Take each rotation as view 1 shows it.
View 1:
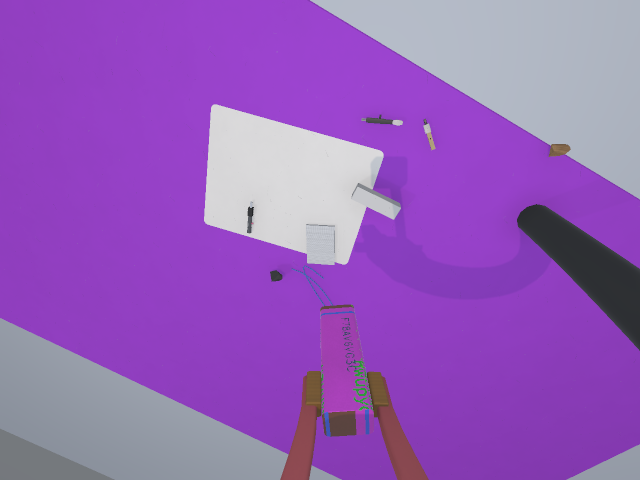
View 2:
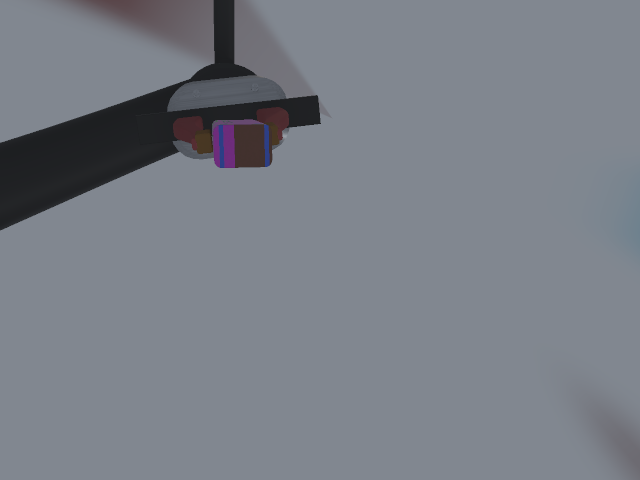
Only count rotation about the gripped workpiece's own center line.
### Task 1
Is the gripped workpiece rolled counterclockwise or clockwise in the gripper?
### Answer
Counterclockwise
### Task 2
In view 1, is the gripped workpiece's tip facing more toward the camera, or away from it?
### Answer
Away
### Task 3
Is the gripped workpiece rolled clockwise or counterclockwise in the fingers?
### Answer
Counterclockwise
